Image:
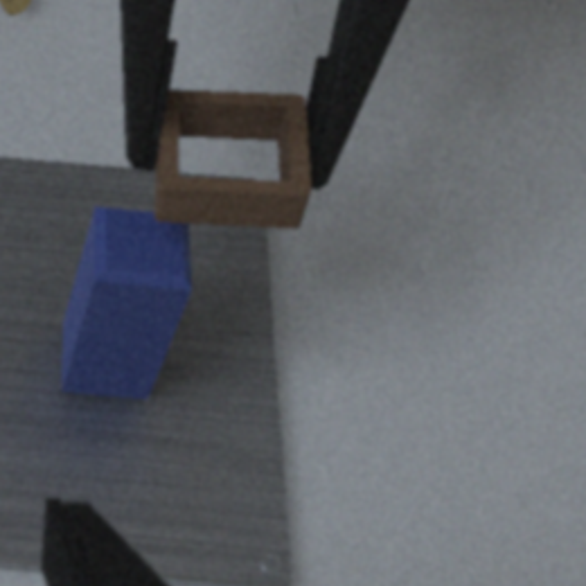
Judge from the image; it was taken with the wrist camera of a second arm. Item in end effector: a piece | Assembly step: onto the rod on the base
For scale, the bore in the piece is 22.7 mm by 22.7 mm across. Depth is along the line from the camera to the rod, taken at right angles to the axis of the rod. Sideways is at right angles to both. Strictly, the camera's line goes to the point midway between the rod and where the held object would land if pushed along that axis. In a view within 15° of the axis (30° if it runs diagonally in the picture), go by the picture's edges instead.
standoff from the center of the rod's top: 10 mm

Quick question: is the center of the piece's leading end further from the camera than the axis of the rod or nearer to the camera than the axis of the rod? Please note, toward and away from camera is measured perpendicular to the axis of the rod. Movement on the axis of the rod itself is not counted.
further
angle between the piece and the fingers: 39 degrees

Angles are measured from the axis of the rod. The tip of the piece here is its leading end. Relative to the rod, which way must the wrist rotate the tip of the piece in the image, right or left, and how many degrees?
Left, 6 degrees

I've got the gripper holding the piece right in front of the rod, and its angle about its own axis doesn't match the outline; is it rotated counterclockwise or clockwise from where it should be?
It's rotated 2° clockwise from where it should be.

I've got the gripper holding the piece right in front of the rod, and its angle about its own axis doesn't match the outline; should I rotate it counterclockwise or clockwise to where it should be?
Rotate it 2° counterclockwise.

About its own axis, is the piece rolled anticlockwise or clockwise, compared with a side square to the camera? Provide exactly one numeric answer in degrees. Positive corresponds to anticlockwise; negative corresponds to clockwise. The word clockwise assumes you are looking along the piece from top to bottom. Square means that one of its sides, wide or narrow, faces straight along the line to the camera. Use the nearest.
10
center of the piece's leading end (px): [225, 175]
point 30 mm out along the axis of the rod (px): [176, 146]
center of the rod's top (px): [144, 241]
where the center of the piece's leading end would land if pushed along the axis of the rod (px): [214, 204]
